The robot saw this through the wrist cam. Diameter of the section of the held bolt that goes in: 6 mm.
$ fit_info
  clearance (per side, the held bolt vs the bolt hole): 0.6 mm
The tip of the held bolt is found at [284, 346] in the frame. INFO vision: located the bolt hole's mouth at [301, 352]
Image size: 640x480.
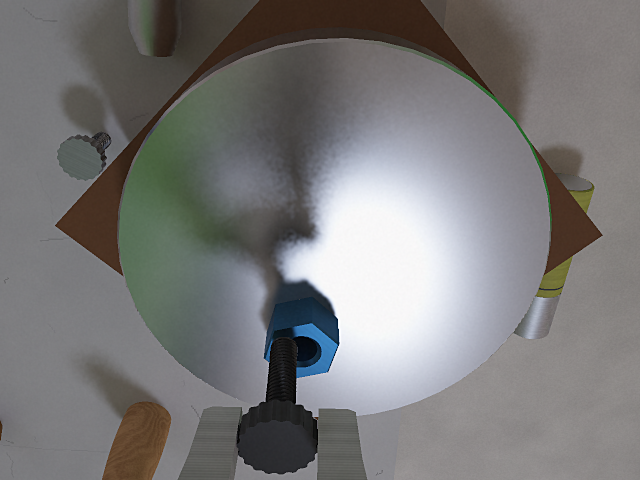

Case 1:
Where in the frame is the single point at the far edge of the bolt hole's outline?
[300, 364]

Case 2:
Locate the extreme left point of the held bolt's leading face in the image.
[270, 345]

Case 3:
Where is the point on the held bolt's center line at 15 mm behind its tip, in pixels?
[280, 398]

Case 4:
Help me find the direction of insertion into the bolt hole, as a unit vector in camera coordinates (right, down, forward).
[-0.01, -0.48, 0.88]

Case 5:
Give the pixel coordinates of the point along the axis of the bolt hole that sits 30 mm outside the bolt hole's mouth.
[298, 465]

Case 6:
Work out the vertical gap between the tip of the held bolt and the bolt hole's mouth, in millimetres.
2.2 mm

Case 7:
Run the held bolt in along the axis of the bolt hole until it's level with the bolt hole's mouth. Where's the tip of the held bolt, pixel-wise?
[284, 339]

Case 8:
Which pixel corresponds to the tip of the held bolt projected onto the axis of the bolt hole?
[301, 358]

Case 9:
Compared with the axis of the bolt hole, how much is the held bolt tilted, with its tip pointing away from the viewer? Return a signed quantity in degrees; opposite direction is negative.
-1

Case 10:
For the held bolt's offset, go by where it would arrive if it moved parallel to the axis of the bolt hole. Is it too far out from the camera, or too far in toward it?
Too far in toward the camera, 3.3 mm.

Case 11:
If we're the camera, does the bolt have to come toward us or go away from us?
away from us

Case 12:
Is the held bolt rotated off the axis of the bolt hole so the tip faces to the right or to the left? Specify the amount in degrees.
0 degrees

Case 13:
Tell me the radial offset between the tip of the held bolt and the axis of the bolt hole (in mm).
5.1 mm
